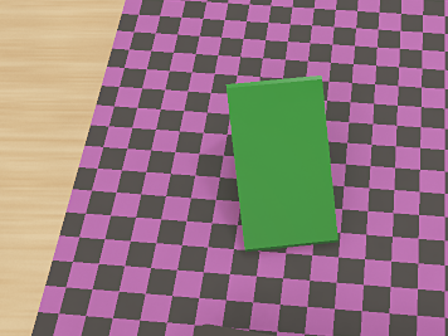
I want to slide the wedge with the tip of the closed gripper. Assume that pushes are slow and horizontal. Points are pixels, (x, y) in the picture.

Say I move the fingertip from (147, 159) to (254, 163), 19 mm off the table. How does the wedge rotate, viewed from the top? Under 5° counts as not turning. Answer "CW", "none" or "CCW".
CCW
